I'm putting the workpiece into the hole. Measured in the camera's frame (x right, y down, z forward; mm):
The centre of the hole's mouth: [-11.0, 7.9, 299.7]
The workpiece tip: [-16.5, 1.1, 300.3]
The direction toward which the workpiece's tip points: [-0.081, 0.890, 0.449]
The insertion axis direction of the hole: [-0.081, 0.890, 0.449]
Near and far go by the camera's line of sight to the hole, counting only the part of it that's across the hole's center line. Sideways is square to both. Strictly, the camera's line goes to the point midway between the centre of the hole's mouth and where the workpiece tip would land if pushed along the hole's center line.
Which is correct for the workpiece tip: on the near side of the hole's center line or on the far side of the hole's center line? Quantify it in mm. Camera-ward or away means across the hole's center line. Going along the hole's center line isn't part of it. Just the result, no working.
Far side, 3.7 mm
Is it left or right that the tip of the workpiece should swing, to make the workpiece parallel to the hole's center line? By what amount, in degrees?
0°
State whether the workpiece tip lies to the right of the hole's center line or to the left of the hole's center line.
Left
